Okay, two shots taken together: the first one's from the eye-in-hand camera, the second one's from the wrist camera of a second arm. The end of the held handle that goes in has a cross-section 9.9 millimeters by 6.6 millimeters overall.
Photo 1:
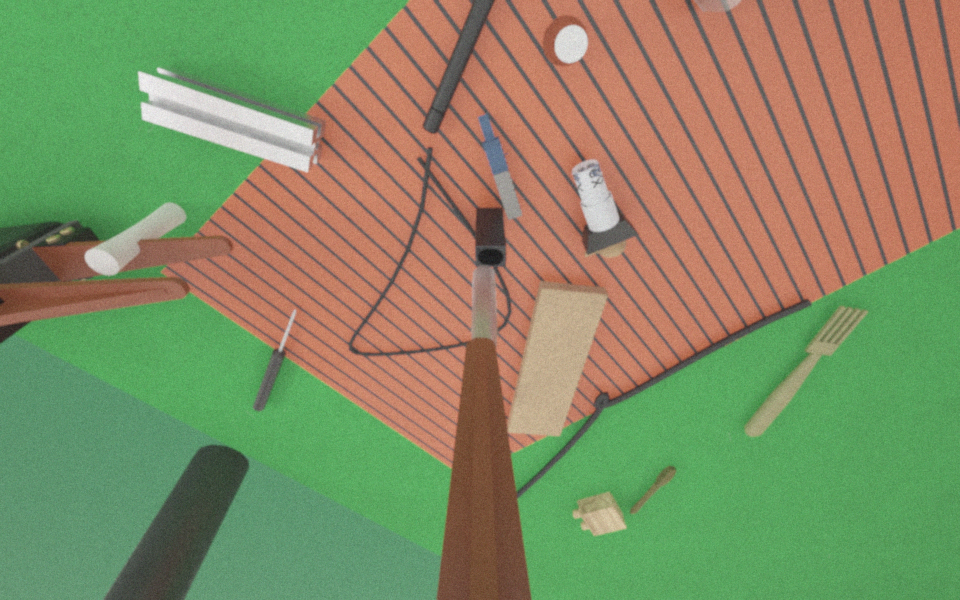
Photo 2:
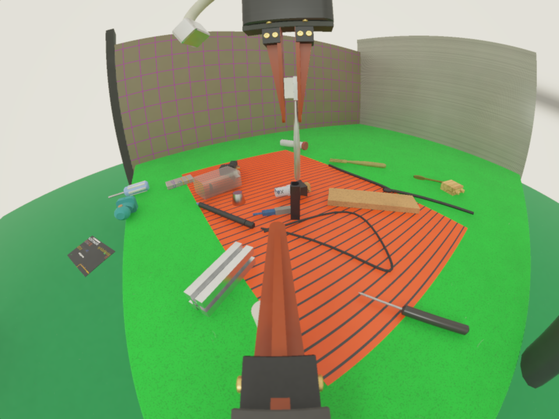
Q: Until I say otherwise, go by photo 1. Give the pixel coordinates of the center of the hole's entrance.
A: [490, 257]
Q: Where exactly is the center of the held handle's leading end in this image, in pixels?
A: [483, 269]
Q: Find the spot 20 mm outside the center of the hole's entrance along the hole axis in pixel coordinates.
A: [491, 280]
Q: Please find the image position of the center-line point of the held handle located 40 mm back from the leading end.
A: [484, 323]
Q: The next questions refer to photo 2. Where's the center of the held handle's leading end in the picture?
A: [297, 179]
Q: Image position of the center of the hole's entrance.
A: [295, 183]
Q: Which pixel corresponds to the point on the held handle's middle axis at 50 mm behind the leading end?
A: [296, 136]
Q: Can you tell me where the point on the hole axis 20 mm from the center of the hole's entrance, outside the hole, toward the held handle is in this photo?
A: [294, 167]
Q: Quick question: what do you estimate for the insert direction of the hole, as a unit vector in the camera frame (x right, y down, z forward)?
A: [0.04, 0.87, 0.50]
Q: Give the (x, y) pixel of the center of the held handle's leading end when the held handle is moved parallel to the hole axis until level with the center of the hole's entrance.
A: [297, 184]
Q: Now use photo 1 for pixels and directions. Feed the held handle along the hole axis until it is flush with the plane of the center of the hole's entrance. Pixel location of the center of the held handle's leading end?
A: [483, 262]
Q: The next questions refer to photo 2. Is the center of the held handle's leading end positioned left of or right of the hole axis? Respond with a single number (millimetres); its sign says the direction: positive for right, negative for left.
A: +2
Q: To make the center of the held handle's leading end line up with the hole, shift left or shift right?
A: Left
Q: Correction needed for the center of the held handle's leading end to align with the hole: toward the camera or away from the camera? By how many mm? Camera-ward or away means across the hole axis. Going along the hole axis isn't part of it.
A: Away, 3 mm
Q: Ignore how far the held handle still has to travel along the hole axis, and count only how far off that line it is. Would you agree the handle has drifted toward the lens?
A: Yes
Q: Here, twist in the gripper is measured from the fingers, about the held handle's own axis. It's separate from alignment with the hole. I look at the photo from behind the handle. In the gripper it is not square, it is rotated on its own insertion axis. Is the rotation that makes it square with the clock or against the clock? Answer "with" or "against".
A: with
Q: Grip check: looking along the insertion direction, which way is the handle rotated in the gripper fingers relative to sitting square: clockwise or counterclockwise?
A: Counterclockwise
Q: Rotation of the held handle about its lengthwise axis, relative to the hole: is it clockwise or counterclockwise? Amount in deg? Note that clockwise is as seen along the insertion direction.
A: Counterclockwise, 6°
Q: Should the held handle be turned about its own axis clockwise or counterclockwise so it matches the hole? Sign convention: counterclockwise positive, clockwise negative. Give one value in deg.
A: -6
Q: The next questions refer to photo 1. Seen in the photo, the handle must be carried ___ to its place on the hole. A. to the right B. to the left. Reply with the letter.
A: A
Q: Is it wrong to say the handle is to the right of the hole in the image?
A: Yes
